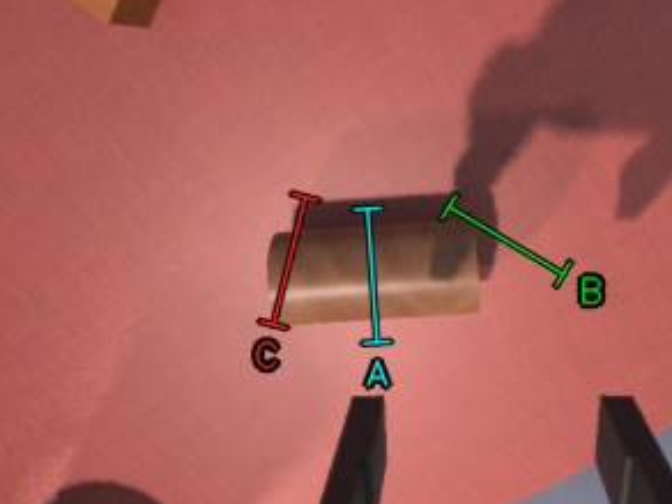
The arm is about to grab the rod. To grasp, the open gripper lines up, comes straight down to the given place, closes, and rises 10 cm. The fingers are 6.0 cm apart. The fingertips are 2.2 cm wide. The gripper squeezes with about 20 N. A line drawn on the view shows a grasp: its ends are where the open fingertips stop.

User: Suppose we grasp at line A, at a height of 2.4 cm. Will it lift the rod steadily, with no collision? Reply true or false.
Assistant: true
